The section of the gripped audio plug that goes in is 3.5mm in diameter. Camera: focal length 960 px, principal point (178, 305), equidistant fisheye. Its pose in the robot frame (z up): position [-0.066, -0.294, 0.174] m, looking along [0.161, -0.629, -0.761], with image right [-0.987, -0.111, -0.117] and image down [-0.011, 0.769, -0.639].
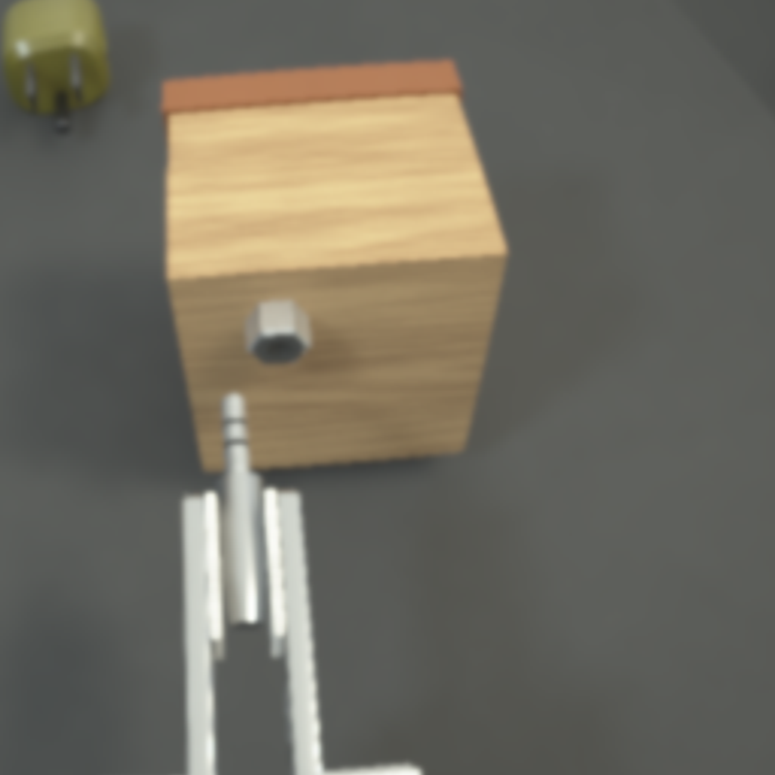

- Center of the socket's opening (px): (279, 349)
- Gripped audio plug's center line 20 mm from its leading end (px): (241, 521)
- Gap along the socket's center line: 9.4 mm
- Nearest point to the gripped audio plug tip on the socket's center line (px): (283, 399)
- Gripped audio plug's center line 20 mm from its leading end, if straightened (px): (237, 519)
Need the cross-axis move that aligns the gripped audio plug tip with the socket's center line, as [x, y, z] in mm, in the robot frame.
[-7.3, -0.8, -1.1]
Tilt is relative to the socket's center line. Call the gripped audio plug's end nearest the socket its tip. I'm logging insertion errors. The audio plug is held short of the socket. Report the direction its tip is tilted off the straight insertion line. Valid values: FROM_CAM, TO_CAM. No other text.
TO_CAM
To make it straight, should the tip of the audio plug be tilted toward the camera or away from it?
The tip should be tilted 3° away from the camera.
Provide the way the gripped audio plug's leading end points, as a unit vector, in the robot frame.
[0.13, -0.99, 0.05]
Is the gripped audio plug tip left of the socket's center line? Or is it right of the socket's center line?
Left
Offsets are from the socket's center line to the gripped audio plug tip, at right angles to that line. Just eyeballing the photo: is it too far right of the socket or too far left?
It's too far left.
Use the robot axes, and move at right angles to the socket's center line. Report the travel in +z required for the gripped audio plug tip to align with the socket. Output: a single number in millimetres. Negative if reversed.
-1.1
